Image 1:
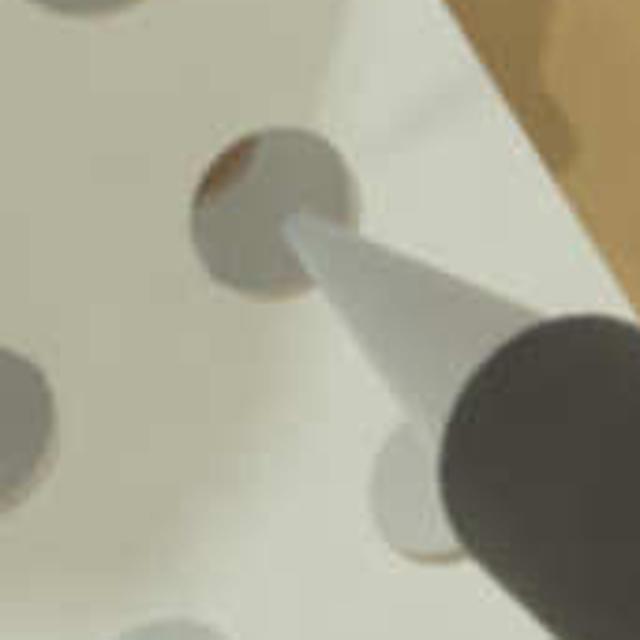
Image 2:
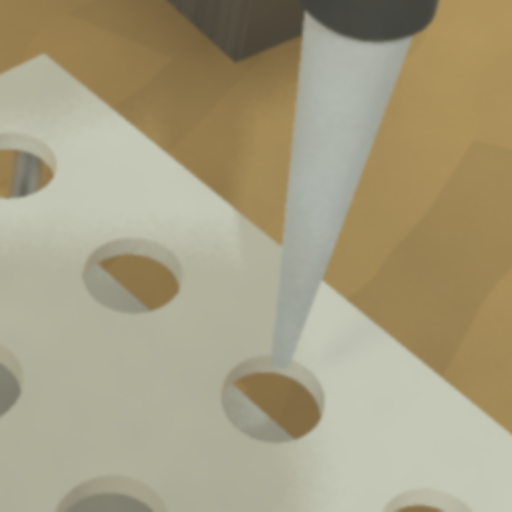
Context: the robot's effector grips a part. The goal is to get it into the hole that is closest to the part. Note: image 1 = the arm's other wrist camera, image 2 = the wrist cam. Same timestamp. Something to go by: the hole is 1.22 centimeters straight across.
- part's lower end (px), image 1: (299, 228)
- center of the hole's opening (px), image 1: (277, 214)
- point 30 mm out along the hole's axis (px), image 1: (408, 321)
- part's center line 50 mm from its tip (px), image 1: (554, 437)
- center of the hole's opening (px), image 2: (273, 397)
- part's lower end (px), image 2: (280, 360)
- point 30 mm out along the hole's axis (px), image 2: (318, 206)
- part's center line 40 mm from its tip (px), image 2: (343, 91)
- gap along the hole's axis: 6 mm
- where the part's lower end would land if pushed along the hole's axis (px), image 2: (272, 395)
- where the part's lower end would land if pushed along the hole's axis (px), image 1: (277, 210)

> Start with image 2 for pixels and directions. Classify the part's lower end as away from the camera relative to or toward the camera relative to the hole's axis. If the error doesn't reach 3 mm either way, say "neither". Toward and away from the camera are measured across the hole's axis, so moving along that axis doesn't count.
neither
